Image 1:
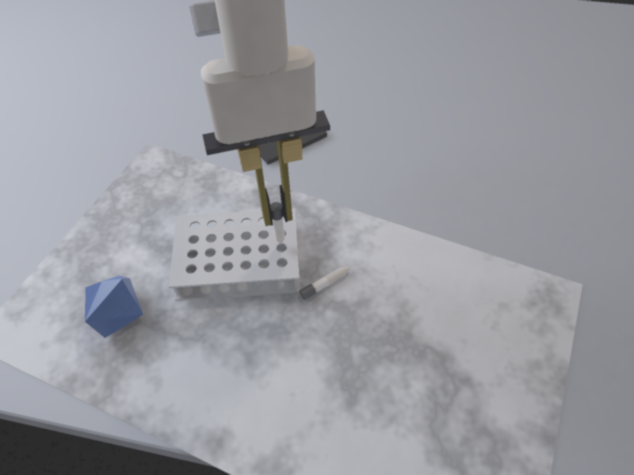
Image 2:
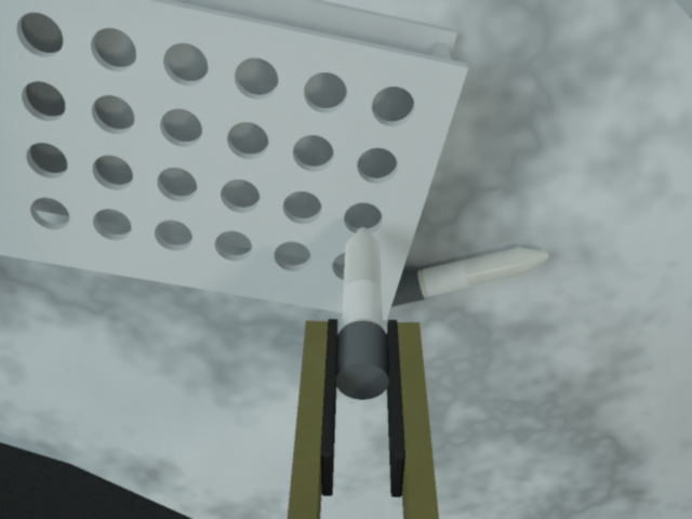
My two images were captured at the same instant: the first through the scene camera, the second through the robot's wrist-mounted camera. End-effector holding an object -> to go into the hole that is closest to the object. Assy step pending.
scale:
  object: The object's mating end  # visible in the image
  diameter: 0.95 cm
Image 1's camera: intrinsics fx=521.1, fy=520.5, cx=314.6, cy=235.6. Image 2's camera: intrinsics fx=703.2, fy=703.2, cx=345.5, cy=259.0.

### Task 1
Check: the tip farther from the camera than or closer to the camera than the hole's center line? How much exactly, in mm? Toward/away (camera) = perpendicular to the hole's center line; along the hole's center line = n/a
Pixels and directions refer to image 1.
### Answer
0.6 mm farther
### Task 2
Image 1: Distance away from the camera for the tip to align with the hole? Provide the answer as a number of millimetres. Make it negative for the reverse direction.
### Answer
-0.6
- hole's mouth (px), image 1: (281, 247)
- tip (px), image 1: (280, 243)
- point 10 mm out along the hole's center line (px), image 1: (280, 241)
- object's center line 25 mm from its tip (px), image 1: (278, 227)
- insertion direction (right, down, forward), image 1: [0.02, 0.59, 0.81]
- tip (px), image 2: (363, 230)
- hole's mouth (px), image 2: (363, 219)
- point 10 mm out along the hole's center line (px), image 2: (363, 239)
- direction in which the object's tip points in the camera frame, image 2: [0.02, -0.60, 0.80]
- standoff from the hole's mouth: 6.9 mm
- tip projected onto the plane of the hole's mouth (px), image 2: (363, 217)
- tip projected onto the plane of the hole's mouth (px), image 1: (281, 247)
